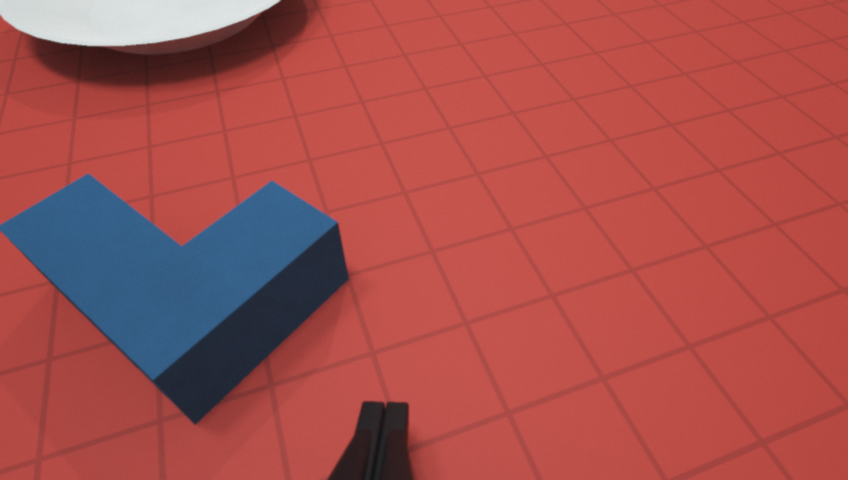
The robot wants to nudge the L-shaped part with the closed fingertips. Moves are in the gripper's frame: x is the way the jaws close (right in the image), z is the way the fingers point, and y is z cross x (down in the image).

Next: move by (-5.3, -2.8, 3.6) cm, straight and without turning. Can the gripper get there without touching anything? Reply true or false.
false
